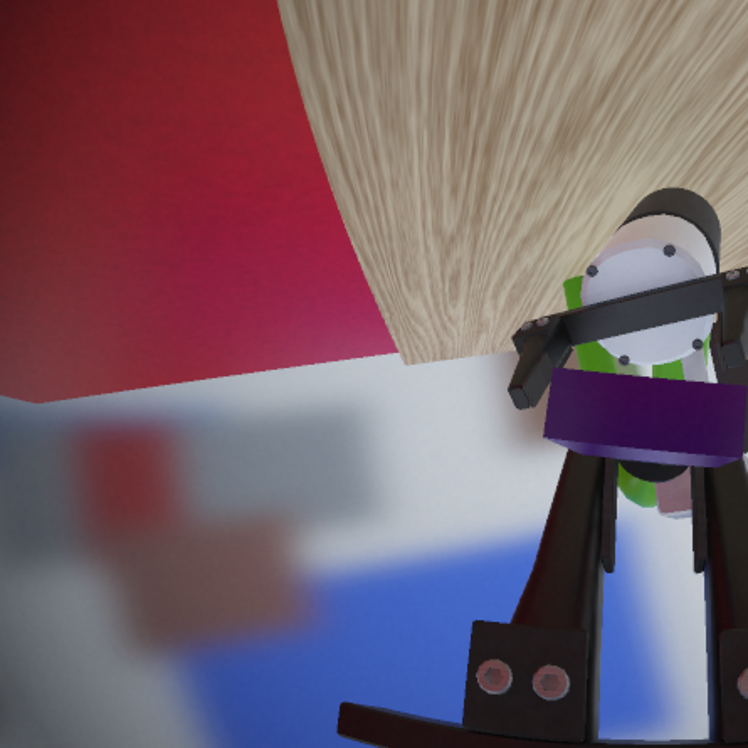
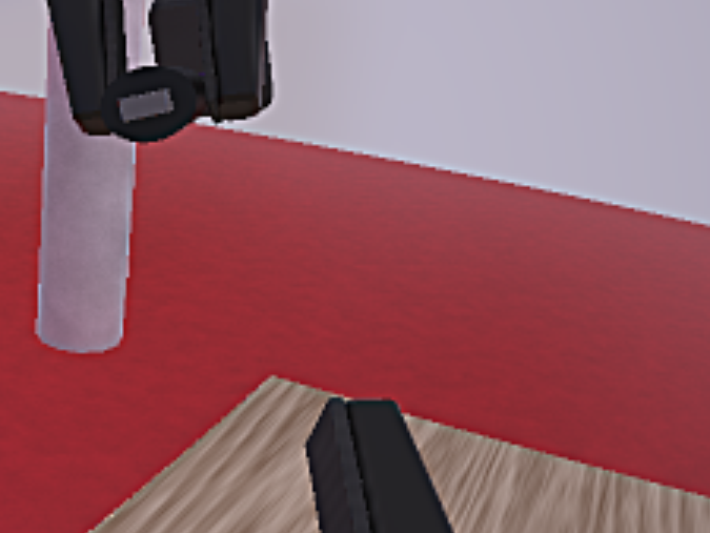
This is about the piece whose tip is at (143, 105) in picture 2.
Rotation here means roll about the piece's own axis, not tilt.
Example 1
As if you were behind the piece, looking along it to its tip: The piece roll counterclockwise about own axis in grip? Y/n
no
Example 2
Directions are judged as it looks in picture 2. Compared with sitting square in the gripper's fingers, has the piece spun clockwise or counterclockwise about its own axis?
counterclockwise
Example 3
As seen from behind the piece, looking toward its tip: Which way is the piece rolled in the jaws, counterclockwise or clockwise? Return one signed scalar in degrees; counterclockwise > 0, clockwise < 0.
-6
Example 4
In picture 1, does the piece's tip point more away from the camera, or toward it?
away
